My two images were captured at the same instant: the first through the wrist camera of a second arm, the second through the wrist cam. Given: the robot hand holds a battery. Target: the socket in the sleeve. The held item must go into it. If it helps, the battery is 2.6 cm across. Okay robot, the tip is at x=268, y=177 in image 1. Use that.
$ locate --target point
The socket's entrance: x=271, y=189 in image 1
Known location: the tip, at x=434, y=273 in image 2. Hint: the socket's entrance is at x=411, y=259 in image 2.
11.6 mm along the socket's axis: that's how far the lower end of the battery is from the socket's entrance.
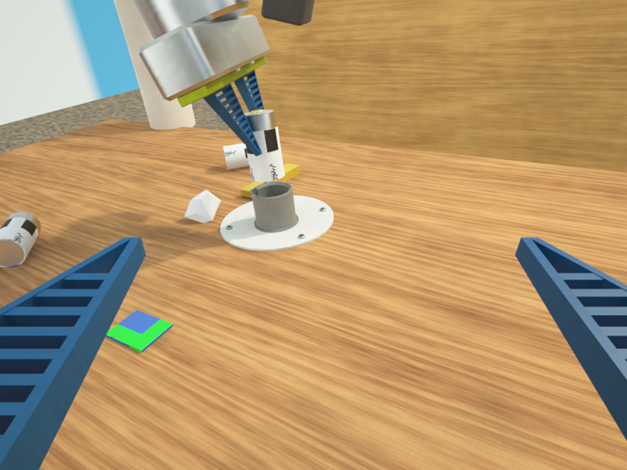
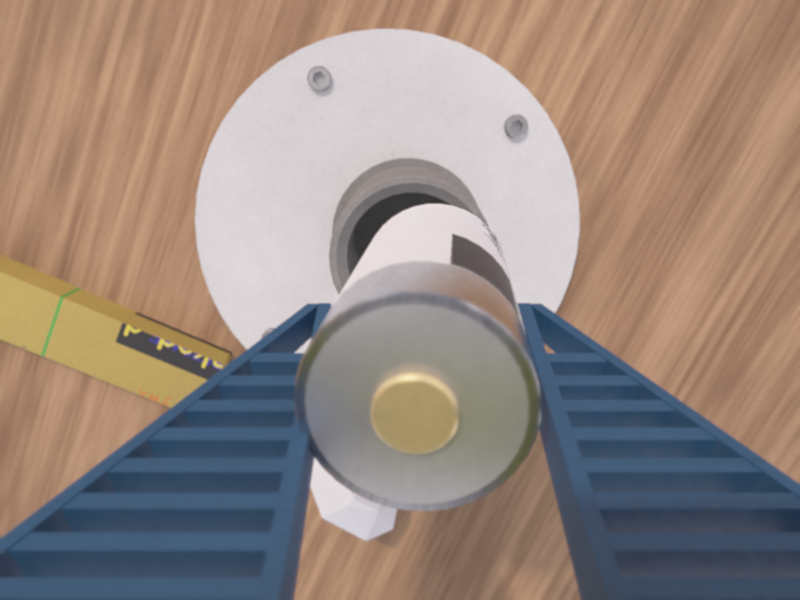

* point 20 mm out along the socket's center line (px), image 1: x=268, y=165
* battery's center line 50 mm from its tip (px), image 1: x=257, y=112
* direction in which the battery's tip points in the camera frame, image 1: [0.12, 0.92, 0.38]
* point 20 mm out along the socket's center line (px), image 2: x=416, y=284
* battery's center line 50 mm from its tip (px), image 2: x=414, y=410
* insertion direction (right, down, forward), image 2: [-0.02, -0.28, 0.96]
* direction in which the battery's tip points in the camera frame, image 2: [0.10, -0.33, 0.94]
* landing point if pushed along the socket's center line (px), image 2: x=430, y=260
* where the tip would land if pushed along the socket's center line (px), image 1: x=270, y=191
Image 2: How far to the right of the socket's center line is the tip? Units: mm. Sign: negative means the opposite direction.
+3.8
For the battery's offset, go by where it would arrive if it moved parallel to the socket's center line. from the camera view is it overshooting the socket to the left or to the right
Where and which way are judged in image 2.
to the right
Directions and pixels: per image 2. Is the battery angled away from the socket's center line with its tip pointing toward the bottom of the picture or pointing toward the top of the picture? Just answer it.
up
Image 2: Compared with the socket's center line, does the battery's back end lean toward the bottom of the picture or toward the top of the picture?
down
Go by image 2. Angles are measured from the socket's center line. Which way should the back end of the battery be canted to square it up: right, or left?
It should be canted right.
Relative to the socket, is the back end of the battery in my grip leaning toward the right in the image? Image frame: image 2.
No
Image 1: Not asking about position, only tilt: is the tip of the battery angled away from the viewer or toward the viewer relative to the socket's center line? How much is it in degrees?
toward, 7.3°
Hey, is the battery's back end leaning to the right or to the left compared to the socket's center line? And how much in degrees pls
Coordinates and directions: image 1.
left, 1.1°
